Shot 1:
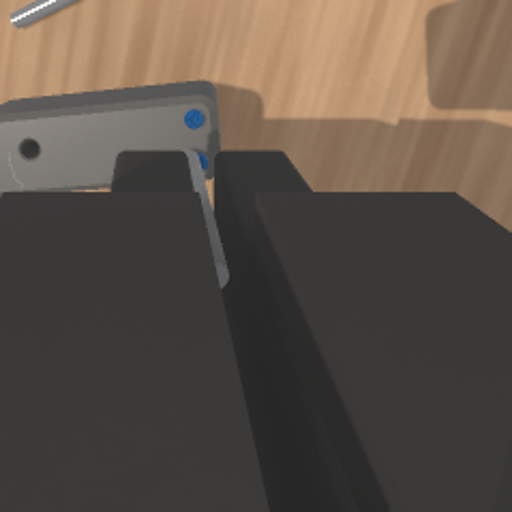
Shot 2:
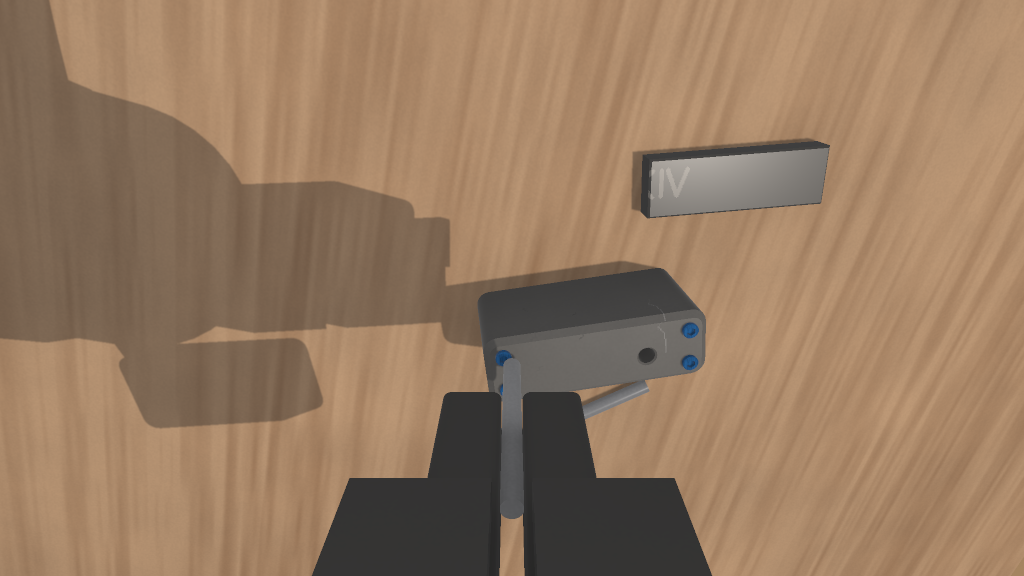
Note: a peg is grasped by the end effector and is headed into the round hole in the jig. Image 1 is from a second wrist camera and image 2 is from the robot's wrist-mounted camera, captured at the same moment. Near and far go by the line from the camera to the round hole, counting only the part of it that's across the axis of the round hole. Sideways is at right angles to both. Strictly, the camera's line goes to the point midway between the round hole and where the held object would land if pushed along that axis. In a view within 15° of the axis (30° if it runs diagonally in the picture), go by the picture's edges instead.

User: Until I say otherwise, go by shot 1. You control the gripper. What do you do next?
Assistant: Tilt the peg's tail end 5.9° left and 3.3° up in the image, pivoting on its tip. Move the peg 39.7 mm left and 0.7 mm up in the image. Then guide it straight in.
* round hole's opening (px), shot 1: (29, 149)
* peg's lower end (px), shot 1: (189, 159)
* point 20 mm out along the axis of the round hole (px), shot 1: (2, 169)
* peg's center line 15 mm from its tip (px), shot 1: (193, 179)
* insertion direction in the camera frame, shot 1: [0.12, -0.26, 0.96]
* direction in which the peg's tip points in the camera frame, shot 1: [0.02, -0.31, 0.95]
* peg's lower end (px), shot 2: (511, 365)
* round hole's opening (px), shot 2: (647, 356)
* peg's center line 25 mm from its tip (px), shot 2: (511, 413)
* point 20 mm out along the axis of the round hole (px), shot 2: (670, 394)
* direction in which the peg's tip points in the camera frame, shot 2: [0.00, -0.35, 0.94]
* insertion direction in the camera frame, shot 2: [-0.10, -0.40, 0.91]
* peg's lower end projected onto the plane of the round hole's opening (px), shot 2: (510, 360)
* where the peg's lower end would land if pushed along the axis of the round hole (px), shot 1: (189, 156)
